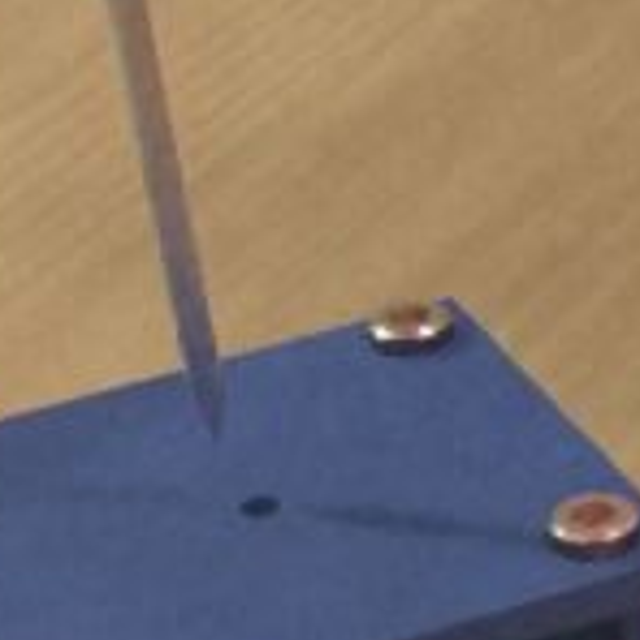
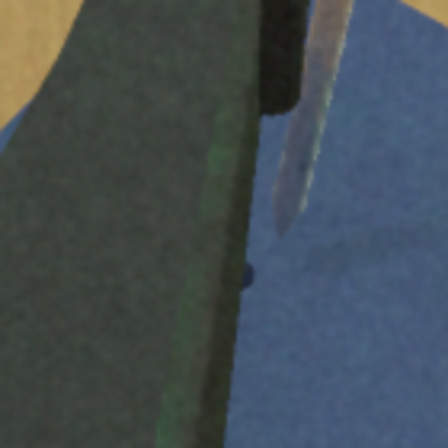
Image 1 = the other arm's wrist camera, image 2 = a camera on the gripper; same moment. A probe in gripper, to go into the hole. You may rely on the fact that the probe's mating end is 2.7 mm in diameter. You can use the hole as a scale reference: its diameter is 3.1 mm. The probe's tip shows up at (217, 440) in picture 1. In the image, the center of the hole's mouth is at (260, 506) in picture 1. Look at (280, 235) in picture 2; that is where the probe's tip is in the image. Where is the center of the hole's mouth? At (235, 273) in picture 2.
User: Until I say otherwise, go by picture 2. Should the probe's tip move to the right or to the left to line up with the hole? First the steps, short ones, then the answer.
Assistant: Tip at (280, 235), hole at (235, 273)
Gap along the axis ≈ 4.9 mm
Pushed straight in, it lands at (271, 275)
Its miss has a component of 35.0 px to the right
Scale that way ≈ 12.43 px/mm
Offset = 35.0 / 12.43 = 2.8 mm
Answer: left
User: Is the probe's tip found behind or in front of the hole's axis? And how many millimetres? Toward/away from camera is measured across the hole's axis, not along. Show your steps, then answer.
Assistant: Picture 2: tip at (280, 235), hole at (235, 273)
Picture 1: tip at (217, 440), hole at (260, 506)
Let g be the gap along the axis, d the offset away from picture 2's camera, and s the offset to the right in picture 2
s ≈ 2.8 mm
In picture 2 it looks 3.4 mm out along the axis: 0.61 g + 0.8 d - 0.01 s = 3.4
In picture 1 it looks 5.2 mm out along the axis: 0.88 g - 0.27 d + 0.39 s = 5.2
Solving: g = 4.8 mm, d = 0.6 mm
Answer: behind, 0.6 mm
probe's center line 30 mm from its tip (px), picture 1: (134, 42)
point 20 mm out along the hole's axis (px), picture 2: (273, 103)
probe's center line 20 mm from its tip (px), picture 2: (321, 61)
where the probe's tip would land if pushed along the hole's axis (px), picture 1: (229, 498)
